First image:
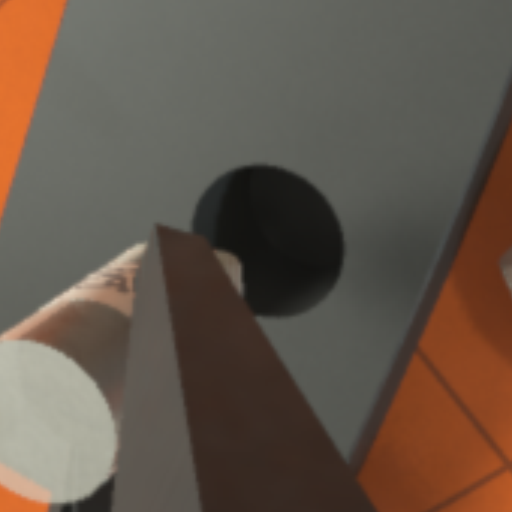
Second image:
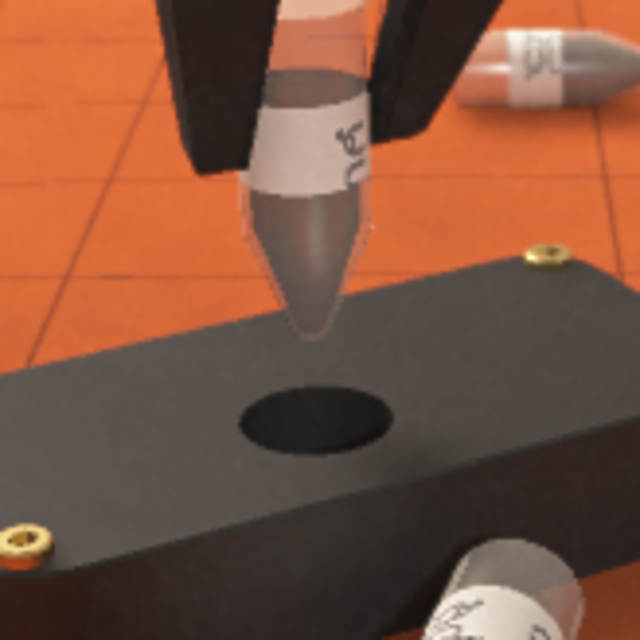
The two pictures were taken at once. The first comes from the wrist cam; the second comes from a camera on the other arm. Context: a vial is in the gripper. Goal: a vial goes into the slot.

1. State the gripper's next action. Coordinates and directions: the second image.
It's lined up and straight, so guide it straight in.
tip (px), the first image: [224, 268]
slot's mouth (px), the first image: [266, 242]
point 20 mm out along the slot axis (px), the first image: [192, 305]
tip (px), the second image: [311, 334]
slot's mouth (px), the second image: [316, 419]
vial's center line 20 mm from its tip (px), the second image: [304, 170]
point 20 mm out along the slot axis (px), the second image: [309, 259]
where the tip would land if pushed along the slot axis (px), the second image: [315, 416]
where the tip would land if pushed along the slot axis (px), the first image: [261, 238]

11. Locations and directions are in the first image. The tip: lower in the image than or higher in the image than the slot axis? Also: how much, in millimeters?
0.5 mm higher

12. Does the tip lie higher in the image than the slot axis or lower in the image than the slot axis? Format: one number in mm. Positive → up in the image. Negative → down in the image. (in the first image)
+0.5
